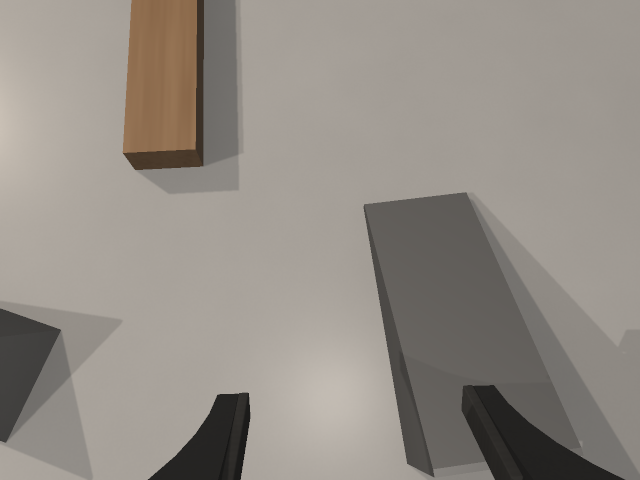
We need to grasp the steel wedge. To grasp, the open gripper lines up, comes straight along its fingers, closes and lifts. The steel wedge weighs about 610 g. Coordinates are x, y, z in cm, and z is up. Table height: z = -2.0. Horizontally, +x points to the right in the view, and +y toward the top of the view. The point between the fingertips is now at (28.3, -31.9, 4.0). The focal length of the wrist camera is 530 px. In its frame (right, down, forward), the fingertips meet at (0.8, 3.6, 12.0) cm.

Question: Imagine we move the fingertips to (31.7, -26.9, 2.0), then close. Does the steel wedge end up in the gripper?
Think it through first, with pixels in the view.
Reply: Open fingertips: (379, 225) and (542, 221)
Their height above the table: 4.0 cm
Way in: clear.
Between the pads: nothing. They close 2.5 cm to the side of it.
Answer: No
